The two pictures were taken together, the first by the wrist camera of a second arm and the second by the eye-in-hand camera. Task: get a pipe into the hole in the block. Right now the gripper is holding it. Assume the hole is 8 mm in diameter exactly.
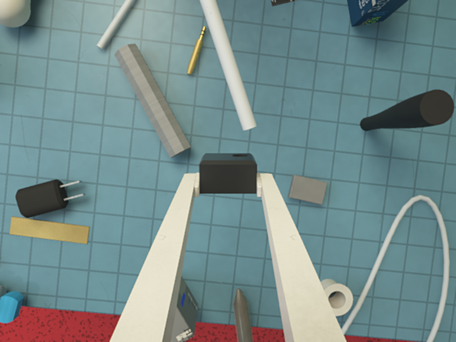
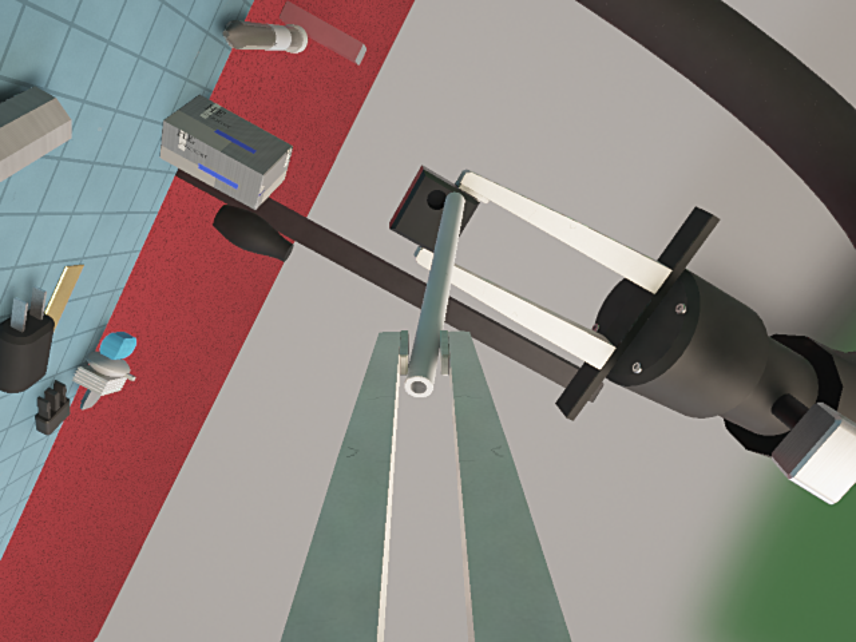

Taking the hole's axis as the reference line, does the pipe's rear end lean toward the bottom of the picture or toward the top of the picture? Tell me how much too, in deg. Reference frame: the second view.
16 degrees down

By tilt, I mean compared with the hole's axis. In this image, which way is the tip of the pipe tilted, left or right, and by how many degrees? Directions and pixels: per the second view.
Right, 10 degrees

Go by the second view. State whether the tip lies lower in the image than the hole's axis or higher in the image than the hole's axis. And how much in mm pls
2.0 mm higher

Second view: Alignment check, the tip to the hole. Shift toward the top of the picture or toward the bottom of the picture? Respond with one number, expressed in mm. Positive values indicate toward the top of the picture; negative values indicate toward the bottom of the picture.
-2.0
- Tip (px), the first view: (249, 128)
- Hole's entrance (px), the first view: (240, 155)
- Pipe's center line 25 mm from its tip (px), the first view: (233, 78)
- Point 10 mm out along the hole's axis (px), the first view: (240, 136)
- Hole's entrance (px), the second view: (437, 199)
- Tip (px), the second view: (455, 201)
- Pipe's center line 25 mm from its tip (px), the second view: (448, 233)
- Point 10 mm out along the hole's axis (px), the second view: (438, 204)
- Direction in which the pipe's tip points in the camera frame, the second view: [0.12, -0.60, 0.79]
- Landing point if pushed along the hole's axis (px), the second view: (451, 194)
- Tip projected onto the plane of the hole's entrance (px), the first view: (249, 156)

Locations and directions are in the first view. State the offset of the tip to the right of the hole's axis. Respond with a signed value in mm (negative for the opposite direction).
4.8

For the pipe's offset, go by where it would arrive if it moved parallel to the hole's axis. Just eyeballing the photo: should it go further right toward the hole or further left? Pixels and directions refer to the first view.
It should go further left.
